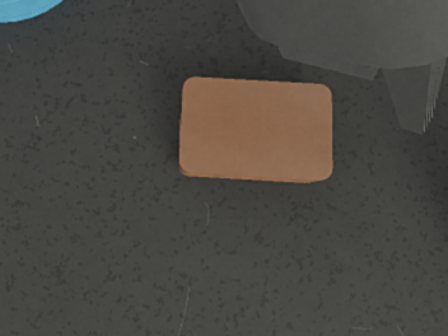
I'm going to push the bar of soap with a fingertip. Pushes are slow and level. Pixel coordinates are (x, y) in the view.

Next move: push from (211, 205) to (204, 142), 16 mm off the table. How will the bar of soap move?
It slides, and turns clockwise by about 25° (seen from above).
